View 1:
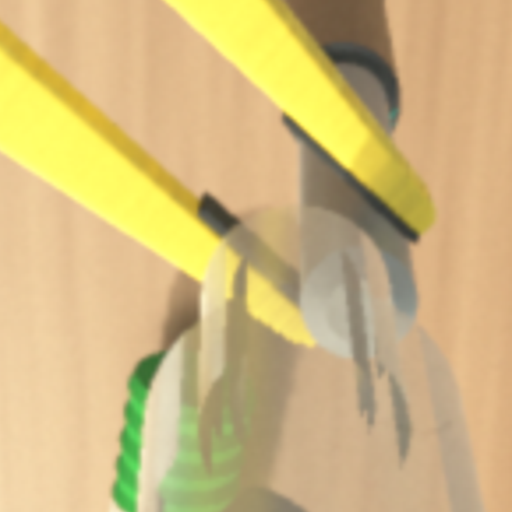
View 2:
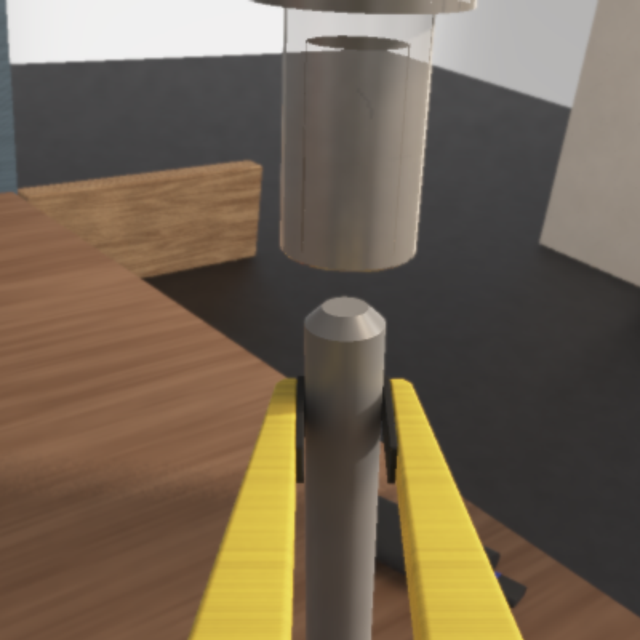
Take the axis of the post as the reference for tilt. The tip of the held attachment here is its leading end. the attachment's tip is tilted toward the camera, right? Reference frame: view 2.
yes
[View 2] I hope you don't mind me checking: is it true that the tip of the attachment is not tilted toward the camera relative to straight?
No
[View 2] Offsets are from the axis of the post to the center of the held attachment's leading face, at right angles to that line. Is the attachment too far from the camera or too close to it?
Too close to the camera, by 7 mm.
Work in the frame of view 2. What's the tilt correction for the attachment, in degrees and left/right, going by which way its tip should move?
2° right
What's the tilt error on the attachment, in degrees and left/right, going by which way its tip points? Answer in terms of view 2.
2° left
